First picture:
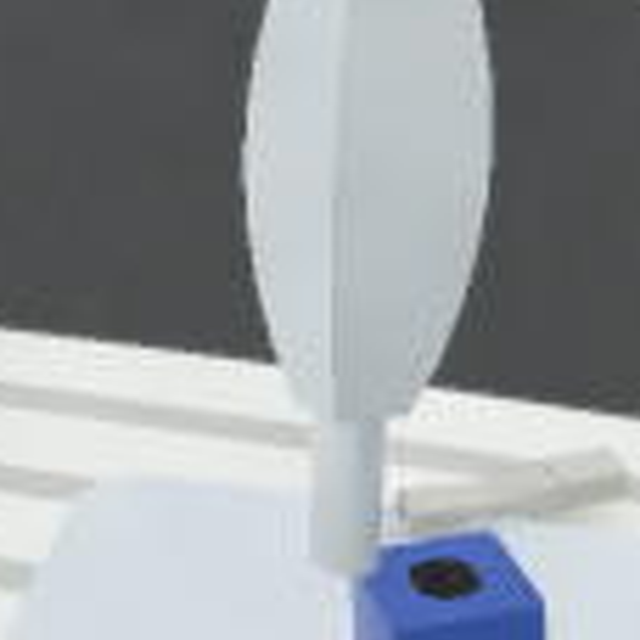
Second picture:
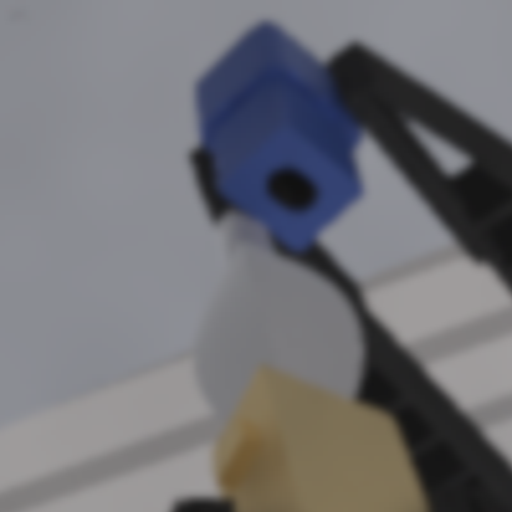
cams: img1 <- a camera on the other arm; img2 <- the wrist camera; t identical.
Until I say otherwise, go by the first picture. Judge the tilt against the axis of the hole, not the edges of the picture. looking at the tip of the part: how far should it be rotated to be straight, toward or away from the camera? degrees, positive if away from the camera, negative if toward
+7°
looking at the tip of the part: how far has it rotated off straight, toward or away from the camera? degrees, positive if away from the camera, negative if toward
-7°
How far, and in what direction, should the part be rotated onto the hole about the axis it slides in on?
16 degrees clockwise
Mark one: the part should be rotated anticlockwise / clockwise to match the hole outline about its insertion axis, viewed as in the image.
clockwise
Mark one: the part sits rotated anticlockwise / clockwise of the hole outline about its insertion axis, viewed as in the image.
anticlockwise
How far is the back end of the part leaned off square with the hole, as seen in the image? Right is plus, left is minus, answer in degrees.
7°
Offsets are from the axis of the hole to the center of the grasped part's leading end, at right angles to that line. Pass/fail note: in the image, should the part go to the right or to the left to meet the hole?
To the right
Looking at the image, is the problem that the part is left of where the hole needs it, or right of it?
It's left of it.
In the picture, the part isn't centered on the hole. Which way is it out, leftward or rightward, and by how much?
Leftward, 7.0 mm
